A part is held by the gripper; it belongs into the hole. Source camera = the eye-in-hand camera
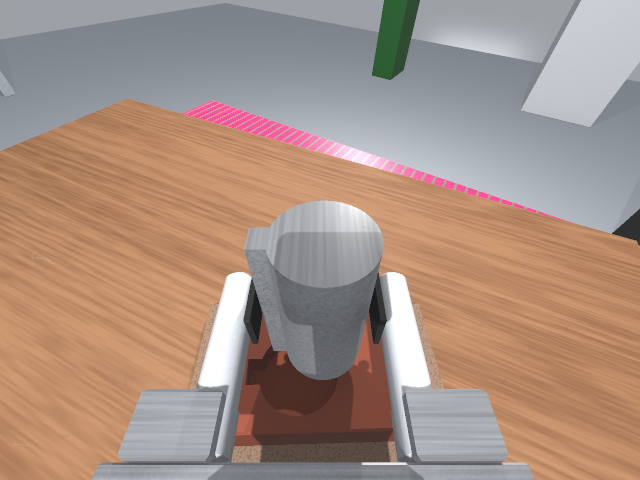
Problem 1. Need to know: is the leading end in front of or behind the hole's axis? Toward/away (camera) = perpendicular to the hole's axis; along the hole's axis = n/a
Behind

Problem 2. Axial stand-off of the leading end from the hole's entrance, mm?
7.9 mm

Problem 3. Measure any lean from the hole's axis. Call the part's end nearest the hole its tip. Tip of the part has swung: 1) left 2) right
2

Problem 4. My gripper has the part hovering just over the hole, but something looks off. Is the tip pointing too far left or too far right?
Too far right.

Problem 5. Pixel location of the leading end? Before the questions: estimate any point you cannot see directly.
x=322, y=341

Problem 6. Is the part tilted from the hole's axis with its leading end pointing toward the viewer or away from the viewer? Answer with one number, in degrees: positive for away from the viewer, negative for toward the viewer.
0

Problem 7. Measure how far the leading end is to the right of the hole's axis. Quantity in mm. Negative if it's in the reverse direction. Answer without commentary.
+10.3

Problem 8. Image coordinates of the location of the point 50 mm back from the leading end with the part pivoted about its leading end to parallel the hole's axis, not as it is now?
x=330, y=280

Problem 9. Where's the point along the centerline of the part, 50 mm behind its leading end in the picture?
x=323, y=280

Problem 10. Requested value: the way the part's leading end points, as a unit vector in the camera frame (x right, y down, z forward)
[0.00, 0.68, 0.73]

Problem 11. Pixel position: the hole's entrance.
x=298, y=370

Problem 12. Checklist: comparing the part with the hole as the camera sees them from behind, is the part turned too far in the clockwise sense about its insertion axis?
Yes

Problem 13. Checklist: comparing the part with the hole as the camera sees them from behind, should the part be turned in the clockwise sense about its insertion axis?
No

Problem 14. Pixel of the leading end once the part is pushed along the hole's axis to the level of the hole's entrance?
x=321, y=348

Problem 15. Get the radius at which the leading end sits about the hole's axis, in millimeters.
15.3 mm
